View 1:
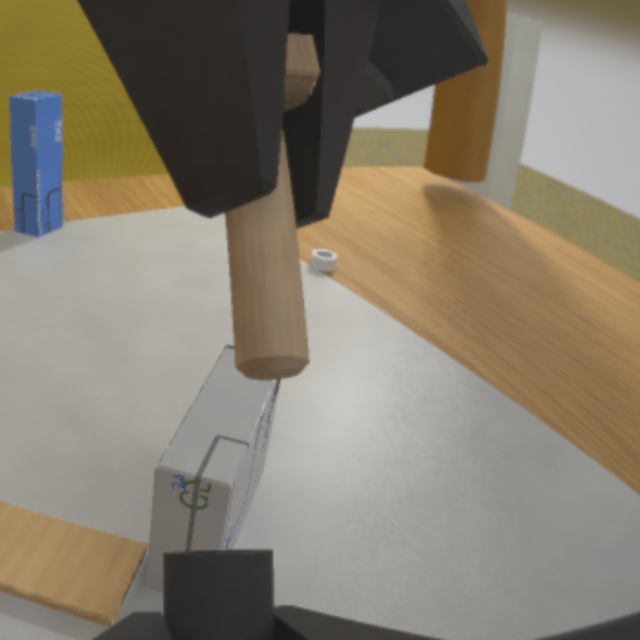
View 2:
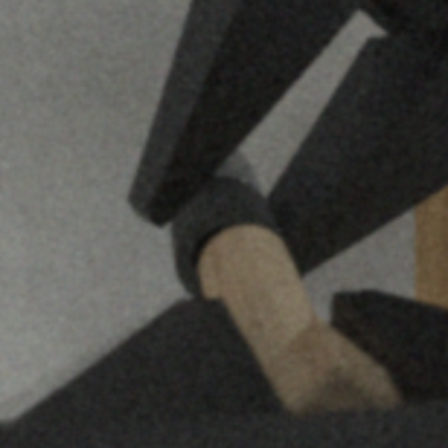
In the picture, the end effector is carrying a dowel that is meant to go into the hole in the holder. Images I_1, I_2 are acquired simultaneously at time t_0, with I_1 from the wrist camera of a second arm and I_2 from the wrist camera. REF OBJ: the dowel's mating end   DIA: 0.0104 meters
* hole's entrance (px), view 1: [218, 551]
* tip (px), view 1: [273, 374]
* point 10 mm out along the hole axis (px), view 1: [217, 481]
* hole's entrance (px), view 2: [229, 259]
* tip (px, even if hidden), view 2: [243, 262]
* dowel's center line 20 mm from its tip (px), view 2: [268, 337]
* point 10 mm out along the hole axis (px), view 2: [237, 287]
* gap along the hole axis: 24 mm
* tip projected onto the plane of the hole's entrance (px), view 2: [223, 196]
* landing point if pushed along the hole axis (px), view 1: [279, 551]

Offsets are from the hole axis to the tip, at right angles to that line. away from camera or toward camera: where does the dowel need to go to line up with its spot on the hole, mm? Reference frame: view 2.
away from camera, 10 mm

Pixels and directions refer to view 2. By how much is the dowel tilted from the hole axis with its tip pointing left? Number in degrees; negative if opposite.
1

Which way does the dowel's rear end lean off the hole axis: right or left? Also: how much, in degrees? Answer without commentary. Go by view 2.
1° right
